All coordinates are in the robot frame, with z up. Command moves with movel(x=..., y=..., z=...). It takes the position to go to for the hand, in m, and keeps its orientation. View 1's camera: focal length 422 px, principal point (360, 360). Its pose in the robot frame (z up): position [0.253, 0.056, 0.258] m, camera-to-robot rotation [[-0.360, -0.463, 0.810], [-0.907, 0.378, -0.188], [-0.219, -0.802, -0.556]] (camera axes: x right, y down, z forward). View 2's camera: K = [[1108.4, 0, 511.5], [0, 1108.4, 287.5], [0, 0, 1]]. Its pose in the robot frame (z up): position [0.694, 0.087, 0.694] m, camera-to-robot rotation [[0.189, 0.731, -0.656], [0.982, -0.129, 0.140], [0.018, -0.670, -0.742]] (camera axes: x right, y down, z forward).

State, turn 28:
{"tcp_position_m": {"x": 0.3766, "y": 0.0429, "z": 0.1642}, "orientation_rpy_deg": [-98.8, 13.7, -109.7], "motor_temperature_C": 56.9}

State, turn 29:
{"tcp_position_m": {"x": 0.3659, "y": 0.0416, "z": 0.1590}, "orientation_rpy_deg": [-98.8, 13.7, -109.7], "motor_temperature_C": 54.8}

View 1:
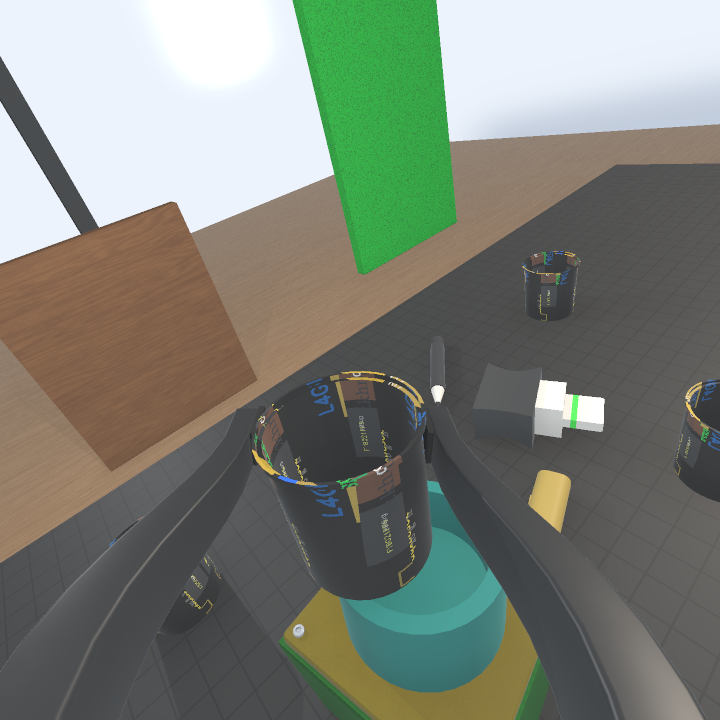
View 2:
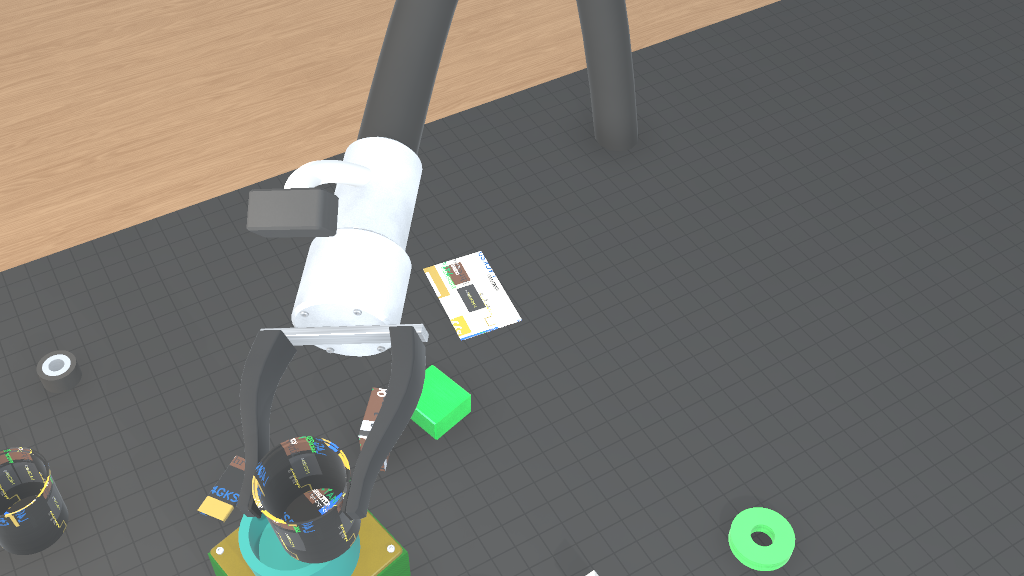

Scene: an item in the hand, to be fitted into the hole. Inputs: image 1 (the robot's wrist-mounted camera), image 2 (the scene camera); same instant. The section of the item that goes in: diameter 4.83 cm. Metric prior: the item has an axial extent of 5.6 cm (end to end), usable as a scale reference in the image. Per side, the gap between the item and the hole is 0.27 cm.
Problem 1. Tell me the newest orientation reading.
[-98.8, 13.7, -109.7]
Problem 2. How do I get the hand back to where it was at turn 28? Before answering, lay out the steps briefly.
Now at {"x": 0.3659, "y": 0.0416, "z": 0.1590}
Move by {"x": 0.0107, "y": 0.0013, "z": 0.0052}
x: 0.3659 + 0.0107 = 0.3766
y: 0.0416 + 0.0013 = 0.0429
z: 0.1590 + 0.0052 = 0.1642
Answer: movel(x=0.3766, y=0.0429, z=0.1642)
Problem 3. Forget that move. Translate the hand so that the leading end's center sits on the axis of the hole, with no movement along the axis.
movel(x=0.3601, y=0.0247, z=0.1574)
